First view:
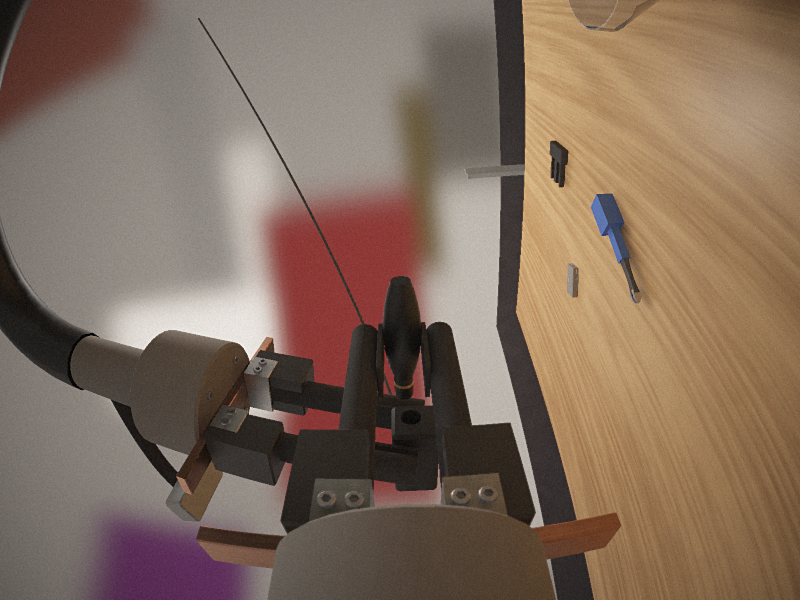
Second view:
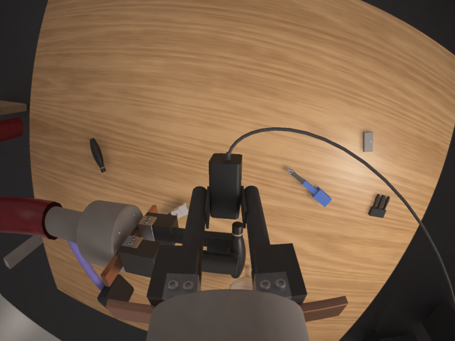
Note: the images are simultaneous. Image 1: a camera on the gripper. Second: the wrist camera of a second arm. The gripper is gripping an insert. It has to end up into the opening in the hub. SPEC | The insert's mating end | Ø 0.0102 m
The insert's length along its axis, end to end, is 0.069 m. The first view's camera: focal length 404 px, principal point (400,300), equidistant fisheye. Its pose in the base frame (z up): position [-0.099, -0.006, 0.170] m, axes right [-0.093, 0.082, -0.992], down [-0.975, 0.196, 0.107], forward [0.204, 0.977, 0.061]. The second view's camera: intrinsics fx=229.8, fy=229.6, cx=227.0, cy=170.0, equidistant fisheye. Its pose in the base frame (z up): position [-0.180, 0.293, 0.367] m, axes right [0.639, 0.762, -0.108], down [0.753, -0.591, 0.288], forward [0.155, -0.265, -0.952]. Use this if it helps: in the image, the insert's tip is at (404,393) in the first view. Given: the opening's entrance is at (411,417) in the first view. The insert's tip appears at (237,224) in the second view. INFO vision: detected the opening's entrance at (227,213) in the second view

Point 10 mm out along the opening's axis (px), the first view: (410,404)
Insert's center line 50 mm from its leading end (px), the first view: (401,316)
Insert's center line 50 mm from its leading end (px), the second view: (236,263)
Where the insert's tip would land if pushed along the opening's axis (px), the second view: (238,216)
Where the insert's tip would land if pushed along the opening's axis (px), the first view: (404,405)

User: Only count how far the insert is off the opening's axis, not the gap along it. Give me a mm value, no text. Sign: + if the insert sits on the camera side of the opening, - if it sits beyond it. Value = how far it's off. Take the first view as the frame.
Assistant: -10

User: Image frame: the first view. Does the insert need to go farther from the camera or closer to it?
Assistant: Closer to the camera, by 10 mm.

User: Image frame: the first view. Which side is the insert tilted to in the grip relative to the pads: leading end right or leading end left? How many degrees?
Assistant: 0°

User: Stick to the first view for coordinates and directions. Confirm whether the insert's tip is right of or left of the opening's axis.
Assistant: Left

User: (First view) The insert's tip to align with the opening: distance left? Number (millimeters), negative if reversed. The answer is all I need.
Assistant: -3
